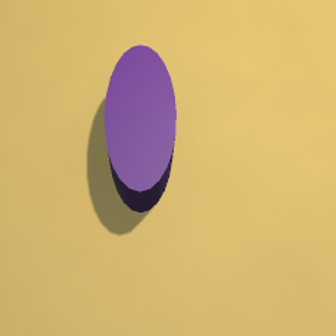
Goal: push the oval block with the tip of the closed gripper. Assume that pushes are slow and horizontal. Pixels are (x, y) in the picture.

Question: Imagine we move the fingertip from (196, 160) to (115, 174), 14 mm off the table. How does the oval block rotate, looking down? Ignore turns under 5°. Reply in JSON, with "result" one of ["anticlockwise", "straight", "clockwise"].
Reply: {"result": "clockwise"}
